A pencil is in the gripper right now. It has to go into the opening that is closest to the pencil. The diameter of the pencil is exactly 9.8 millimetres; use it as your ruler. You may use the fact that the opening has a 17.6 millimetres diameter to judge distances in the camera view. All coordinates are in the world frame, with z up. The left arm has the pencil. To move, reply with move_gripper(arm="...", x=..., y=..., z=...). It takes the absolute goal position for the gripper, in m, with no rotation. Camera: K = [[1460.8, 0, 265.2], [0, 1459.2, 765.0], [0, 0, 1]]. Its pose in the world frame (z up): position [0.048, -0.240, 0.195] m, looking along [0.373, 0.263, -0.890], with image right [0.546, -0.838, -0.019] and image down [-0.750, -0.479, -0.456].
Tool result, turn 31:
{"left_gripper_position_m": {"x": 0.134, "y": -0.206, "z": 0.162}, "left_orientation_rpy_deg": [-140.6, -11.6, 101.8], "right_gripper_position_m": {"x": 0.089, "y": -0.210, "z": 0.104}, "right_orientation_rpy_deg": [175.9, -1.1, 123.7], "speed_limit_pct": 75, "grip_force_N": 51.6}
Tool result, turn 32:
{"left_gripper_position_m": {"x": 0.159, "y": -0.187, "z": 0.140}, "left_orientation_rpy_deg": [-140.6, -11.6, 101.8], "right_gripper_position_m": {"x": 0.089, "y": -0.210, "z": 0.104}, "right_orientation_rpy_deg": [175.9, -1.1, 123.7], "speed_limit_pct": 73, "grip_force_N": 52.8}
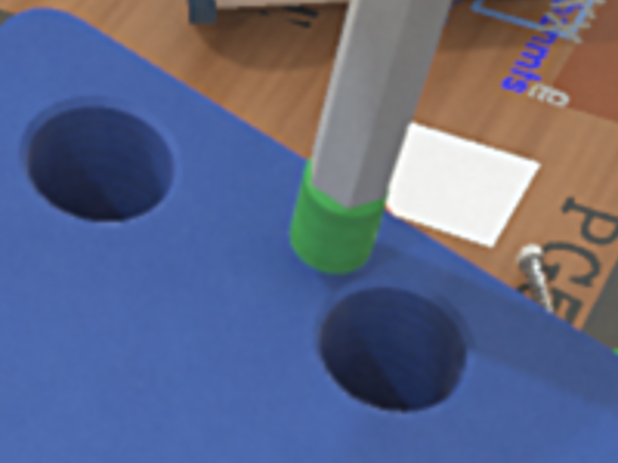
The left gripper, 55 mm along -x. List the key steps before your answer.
Now at {"x": 0.159, "y": -0.187, "z": 0.140}
Move by {"x": -0.055, "y": 0.000, "z": 0.000}
x: 0.159 - 0.055 = 0.104
y: -0.187 + 0.000 = -0.187
z: 0.140 + 0.000 = 0.140
Answer: move_gripper(arm="left", x=0.104, y=-0.187, z=0.140)
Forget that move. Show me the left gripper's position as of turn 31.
{"x": 0.134, "y": -0.206, "z": 0.162}
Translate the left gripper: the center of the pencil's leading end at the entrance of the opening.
move_gripper(arm="left", x=0.153, y=-0.200, z=0.136)
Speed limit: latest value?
73%
